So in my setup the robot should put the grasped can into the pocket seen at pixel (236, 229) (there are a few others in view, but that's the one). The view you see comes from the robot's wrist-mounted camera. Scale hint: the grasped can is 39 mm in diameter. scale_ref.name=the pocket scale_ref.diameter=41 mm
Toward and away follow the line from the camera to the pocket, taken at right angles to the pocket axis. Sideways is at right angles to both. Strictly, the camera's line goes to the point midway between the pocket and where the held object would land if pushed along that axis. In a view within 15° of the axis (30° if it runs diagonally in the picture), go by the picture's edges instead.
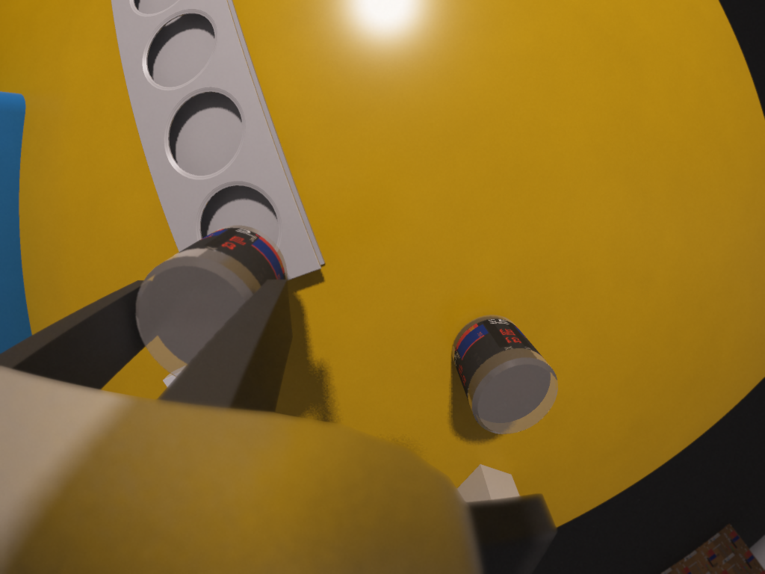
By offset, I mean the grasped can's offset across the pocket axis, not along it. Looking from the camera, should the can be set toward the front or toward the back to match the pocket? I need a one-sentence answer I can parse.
It should be set toward the back.
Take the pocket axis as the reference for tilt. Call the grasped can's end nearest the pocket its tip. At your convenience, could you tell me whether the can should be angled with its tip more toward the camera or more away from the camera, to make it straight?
Toward
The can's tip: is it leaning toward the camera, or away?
away
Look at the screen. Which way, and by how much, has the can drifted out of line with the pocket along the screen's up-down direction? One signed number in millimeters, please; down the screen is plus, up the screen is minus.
+17 mm
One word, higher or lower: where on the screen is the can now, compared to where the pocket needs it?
lower
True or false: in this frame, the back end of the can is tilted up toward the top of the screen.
False
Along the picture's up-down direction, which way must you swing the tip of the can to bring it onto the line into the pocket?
Downward
